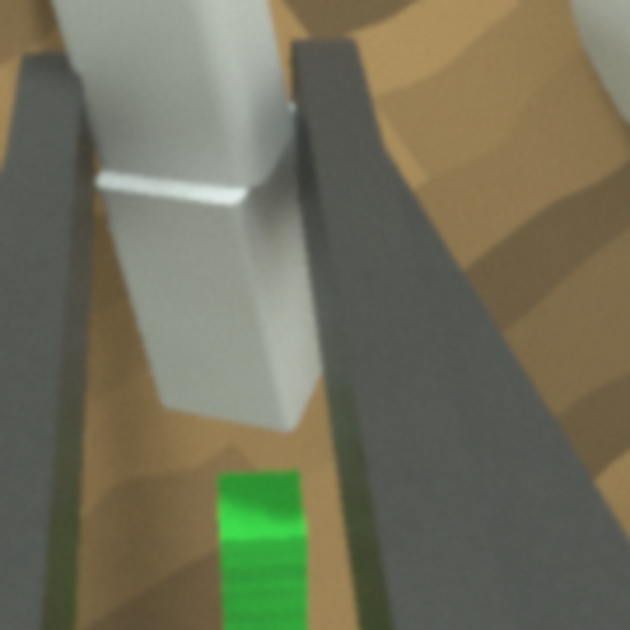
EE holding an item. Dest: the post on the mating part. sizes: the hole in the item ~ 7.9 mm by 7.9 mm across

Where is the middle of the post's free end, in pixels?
(261, 503)
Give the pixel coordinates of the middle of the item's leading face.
(252, 366)
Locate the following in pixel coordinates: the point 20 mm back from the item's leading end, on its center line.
(207, 186)
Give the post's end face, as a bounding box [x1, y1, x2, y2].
[217, 469, 307, 540]
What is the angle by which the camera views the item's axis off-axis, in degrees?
45
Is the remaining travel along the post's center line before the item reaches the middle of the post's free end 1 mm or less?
no
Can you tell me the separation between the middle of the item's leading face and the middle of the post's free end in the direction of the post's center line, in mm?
11
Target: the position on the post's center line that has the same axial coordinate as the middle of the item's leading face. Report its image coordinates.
(258, 403)
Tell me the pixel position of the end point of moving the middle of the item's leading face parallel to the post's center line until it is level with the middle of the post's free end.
(255, 464)
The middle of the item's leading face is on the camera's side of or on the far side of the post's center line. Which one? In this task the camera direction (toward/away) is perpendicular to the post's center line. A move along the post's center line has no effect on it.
far side
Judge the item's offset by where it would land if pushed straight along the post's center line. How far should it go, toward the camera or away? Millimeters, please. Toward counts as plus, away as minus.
+4 mm
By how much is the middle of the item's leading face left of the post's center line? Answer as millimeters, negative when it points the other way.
0
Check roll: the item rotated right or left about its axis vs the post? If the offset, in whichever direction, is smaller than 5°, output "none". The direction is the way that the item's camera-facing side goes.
left
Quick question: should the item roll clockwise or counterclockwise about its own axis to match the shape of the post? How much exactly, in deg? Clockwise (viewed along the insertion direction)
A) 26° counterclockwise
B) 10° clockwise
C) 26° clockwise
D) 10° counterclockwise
A
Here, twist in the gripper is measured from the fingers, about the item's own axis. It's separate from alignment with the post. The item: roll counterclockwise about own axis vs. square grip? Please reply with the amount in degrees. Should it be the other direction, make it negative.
-26
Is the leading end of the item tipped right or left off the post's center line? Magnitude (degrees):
9° right
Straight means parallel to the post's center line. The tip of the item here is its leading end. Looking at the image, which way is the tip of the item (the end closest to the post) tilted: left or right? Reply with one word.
right
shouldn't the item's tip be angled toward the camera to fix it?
yes
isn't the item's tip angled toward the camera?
no
